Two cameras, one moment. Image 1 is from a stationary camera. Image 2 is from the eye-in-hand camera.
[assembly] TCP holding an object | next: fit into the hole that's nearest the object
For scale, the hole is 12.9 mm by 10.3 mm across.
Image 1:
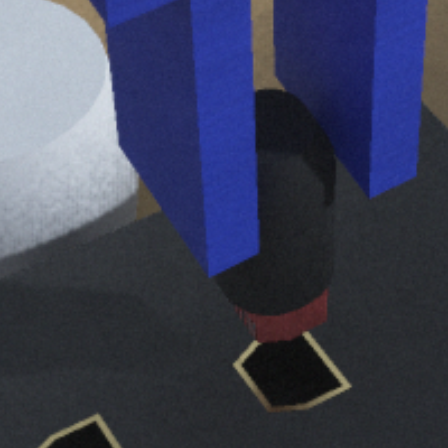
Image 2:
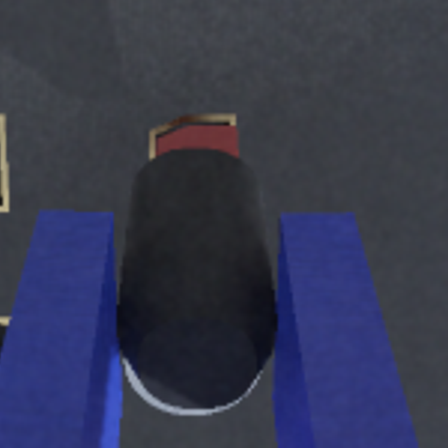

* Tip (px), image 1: (273, 304)
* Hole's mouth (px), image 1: (288, 370)
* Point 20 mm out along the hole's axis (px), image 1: (283, 273)
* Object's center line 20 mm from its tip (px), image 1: (270, 219)
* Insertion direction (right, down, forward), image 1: [-0.01, 0.76, 0.65]
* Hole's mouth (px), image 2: (192, 165)
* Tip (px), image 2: (196, 168)
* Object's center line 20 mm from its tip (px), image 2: (196, 252)
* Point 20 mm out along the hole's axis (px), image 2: (201, 221)
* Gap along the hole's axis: 10.6 mm
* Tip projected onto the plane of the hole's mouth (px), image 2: (192, 142)
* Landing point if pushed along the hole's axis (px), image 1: (275, 355)
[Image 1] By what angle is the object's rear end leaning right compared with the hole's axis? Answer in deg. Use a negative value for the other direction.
+1
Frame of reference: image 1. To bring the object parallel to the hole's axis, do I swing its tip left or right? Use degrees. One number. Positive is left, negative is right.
-1
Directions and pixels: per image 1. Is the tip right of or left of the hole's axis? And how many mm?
1.7 mm left
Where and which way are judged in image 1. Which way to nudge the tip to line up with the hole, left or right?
Right
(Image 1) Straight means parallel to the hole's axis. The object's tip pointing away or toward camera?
away
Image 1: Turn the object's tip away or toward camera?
toward
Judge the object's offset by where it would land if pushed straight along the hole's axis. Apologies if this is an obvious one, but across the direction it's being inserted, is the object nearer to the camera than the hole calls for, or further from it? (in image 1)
further
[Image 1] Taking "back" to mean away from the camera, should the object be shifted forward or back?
forward
